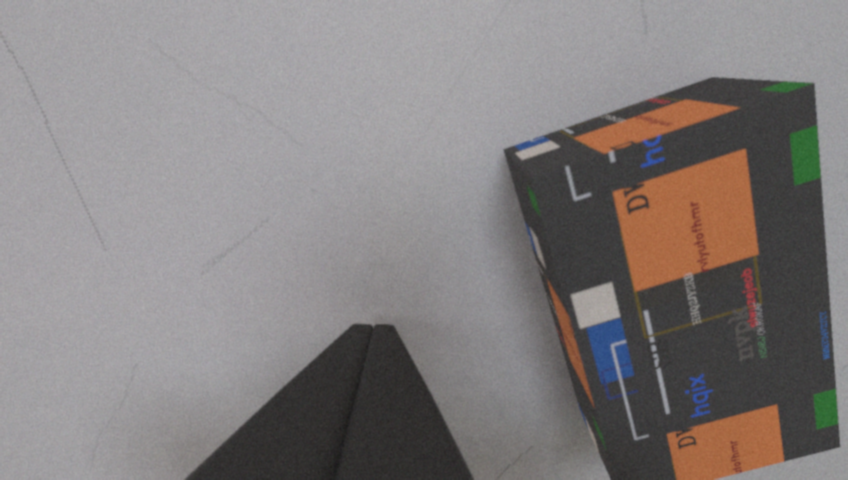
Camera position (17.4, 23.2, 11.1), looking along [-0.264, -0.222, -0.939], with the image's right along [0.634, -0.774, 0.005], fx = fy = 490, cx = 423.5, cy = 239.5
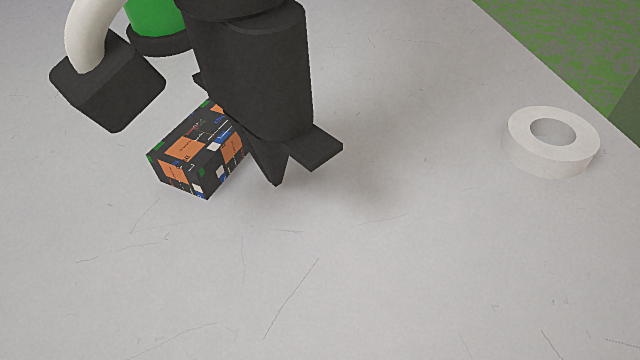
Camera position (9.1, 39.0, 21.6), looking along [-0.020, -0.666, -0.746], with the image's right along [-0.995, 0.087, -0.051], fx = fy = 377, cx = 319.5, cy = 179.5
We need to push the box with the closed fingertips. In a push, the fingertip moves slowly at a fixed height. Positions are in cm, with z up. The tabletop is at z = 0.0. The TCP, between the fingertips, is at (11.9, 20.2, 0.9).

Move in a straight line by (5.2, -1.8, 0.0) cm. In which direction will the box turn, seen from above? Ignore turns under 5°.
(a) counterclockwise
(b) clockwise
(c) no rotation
b

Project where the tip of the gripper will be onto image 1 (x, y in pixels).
(583, 216)

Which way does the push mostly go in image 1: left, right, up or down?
right

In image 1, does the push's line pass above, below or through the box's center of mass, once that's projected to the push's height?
Above it
